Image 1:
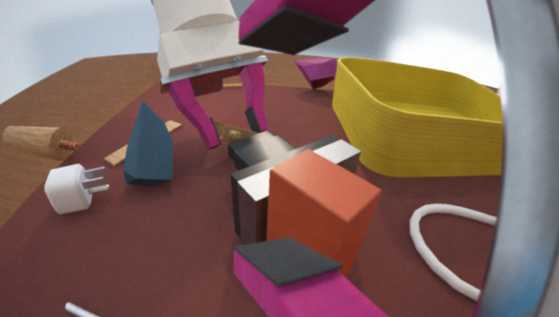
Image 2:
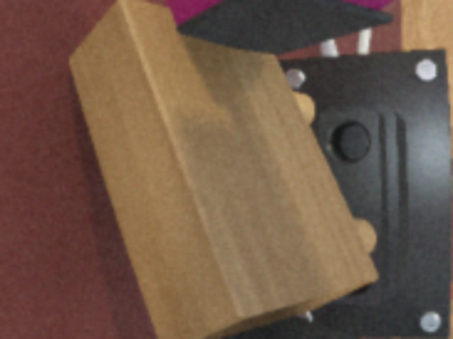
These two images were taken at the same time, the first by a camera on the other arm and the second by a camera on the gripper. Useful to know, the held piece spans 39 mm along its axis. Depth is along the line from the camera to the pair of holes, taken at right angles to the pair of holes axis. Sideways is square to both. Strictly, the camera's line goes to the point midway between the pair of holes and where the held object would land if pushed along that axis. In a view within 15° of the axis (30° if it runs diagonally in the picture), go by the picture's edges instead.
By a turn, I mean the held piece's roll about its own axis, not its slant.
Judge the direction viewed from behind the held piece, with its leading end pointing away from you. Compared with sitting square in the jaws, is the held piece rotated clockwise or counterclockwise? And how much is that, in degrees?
Counterclockwise, 30 degrees
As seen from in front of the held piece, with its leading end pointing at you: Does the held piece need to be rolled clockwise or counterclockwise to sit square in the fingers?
Counterclockwise
